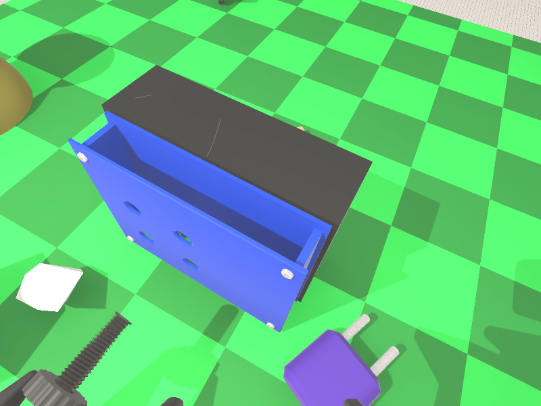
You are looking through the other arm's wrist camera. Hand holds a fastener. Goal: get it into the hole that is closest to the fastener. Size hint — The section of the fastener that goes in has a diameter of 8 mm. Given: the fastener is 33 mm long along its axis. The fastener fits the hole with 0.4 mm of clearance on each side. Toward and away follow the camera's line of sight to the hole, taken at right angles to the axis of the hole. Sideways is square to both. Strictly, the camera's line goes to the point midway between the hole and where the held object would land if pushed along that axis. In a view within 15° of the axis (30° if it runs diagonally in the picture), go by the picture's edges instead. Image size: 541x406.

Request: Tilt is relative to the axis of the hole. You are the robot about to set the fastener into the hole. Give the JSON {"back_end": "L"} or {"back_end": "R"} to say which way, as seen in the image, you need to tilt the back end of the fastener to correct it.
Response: {"back_end": "R"}
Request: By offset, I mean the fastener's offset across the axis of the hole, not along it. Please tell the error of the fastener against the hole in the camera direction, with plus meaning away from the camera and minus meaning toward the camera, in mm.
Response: +3 mm
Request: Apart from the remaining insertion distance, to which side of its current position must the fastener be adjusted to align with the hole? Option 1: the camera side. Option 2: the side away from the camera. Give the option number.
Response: 1
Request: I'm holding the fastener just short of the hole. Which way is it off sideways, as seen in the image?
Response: Right.
